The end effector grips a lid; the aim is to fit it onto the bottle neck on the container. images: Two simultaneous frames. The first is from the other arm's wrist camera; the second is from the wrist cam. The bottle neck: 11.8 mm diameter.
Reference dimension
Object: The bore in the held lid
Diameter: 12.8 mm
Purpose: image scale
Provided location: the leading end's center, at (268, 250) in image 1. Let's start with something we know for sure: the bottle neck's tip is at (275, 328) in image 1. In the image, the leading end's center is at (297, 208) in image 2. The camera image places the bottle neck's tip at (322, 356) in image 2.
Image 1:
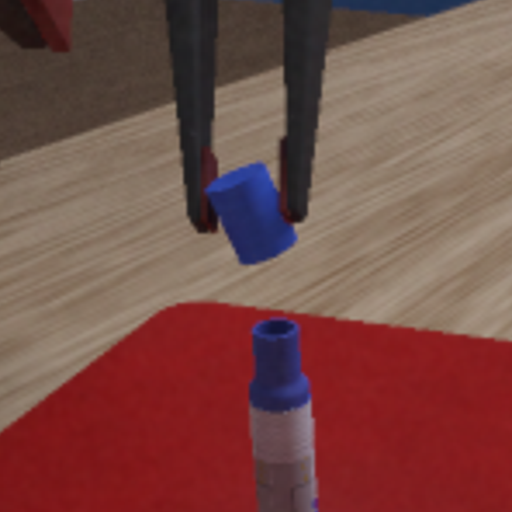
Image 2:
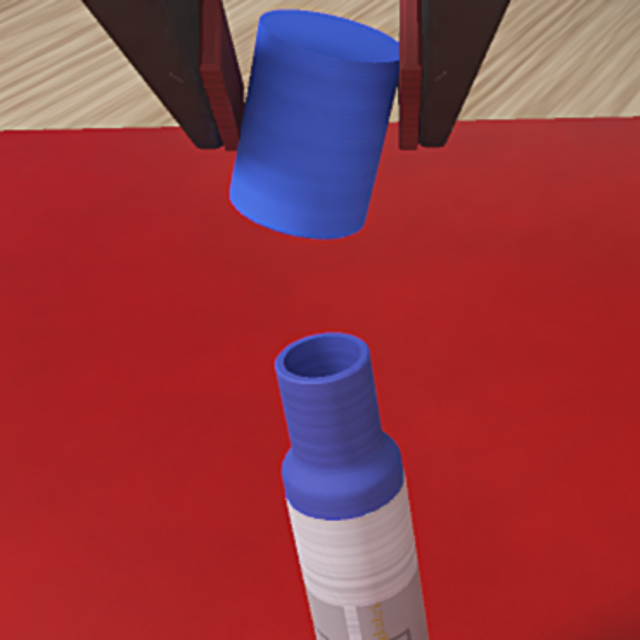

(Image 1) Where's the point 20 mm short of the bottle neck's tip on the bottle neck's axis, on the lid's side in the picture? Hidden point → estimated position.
(269, 252)
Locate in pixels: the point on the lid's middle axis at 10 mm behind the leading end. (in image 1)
(252, 214)
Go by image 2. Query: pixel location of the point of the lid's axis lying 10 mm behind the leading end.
(314, 124)
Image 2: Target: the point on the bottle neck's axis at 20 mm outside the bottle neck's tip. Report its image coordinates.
(294, 206)
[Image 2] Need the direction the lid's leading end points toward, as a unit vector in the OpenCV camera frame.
[-0.23, 0.82, 0.53]
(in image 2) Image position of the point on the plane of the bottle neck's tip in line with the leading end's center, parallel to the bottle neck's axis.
(325, 360)
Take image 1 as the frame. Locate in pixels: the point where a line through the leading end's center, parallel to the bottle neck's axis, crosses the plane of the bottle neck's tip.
(274, 326)
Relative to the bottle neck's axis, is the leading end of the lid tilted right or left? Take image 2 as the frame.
Left
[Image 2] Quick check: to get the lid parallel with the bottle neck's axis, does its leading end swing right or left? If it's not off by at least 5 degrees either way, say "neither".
Right
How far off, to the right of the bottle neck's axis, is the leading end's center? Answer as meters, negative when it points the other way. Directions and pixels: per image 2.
0.0003
